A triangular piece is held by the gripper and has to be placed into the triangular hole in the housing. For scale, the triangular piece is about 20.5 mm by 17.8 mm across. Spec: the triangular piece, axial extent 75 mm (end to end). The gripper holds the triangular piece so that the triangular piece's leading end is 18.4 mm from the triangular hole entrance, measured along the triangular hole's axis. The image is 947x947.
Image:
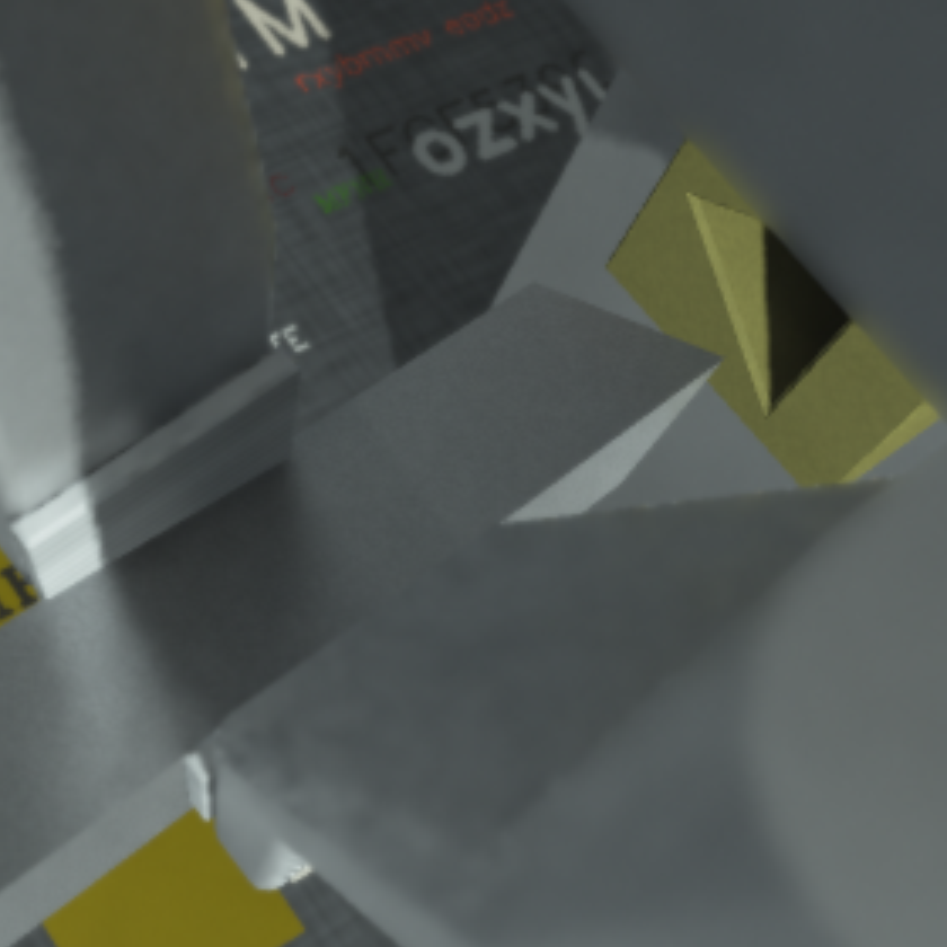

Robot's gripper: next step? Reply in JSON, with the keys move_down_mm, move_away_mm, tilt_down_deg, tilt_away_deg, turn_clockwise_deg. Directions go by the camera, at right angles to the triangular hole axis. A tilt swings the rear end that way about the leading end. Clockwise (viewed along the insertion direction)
{"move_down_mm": 1.3, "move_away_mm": -2.4, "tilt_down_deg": -3, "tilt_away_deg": 1, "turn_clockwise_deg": -1}
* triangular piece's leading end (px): (623, 376)
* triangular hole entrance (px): (781, 295)
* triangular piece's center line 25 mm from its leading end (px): (425, 517)
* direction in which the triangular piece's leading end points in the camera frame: [0.73, -0.55, 0.41]
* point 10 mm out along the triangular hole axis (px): (709, 340)
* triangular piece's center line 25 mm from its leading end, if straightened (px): (415, 505)
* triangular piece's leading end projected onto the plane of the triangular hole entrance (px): (756, 294)
